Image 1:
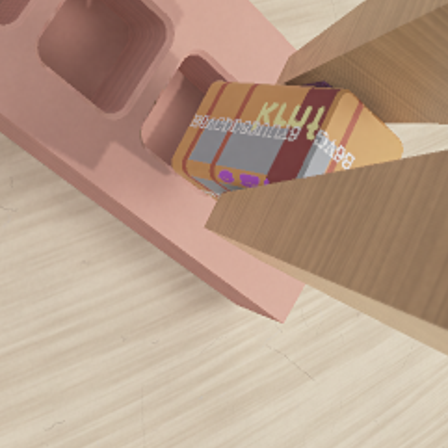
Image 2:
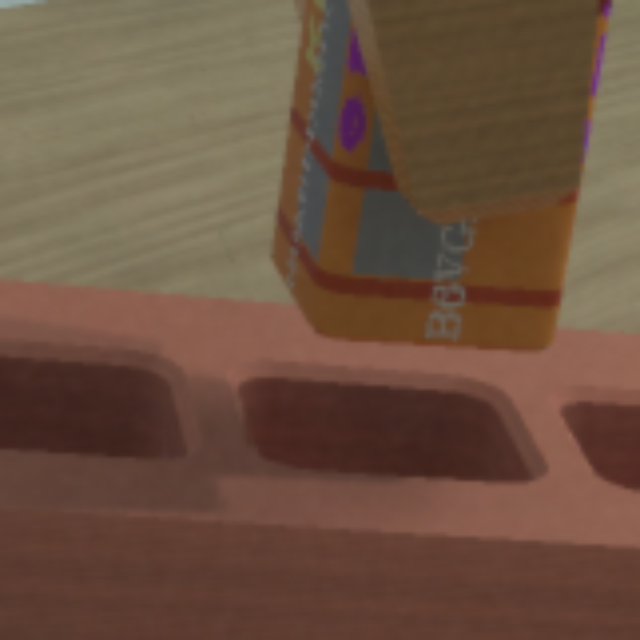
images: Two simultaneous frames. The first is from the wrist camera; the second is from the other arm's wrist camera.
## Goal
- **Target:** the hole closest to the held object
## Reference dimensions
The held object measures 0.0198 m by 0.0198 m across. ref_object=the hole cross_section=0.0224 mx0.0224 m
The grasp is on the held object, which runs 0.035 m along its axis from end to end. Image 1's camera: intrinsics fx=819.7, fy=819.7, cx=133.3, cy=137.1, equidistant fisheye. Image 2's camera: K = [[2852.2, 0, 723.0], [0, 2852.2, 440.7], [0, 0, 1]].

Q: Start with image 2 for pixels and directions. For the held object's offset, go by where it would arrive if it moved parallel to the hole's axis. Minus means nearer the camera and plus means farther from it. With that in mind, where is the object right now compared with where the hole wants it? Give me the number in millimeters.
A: -4.7 mm

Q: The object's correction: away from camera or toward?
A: Away from the camera.
